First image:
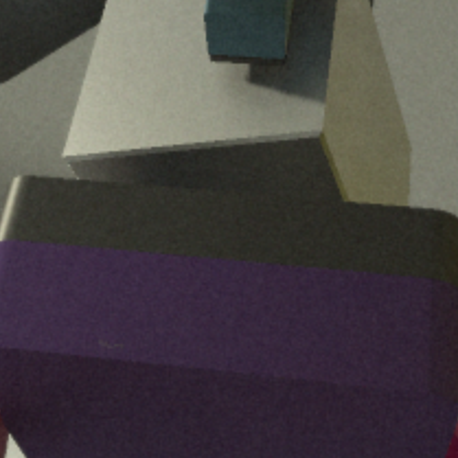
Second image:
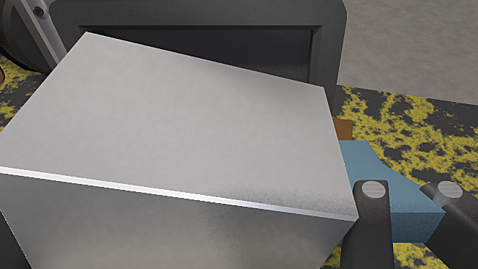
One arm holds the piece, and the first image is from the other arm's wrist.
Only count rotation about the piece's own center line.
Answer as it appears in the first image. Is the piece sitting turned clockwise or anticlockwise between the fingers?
anticlockwise
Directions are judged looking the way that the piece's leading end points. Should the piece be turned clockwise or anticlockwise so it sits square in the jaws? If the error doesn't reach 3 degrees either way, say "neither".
anticlockwise
